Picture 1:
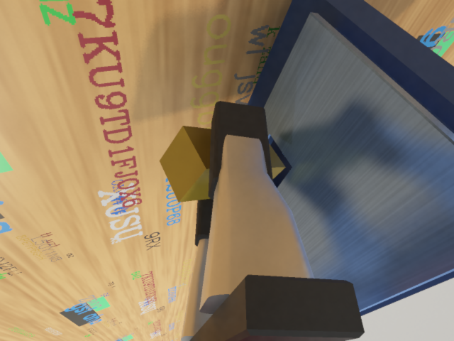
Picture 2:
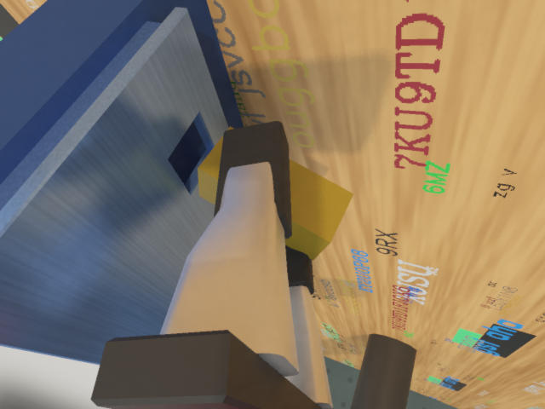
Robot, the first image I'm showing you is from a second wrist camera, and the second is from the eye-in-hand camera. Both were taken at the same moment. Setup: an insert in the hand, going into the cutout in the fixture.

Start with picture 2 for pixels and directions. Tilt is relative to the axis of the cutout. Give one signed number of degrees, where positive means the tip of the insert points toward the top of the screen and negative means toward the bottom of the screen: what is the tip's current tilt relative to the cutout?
14

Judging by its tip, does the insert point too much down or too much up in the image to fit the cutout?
up

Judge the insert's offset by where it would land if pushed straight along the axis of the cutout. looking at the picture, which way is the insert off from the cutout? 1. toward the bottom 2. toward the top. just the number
1

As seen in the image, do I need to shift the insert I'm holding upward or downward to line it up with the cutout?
upward

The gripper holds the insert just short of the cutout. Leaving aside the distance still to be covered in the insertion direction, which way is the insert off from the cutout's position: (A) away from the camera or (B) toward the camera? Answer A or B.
A

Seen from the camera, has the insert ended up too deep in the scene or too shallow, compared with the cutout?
Too deep

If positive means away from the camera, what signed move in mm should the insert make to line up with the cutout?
-1.2 mm

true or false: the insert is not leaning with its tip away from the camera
true

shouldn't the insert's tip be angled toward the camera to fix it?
no

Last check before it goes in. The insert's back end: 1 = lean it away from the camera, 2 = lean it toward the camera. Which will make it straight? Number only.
2
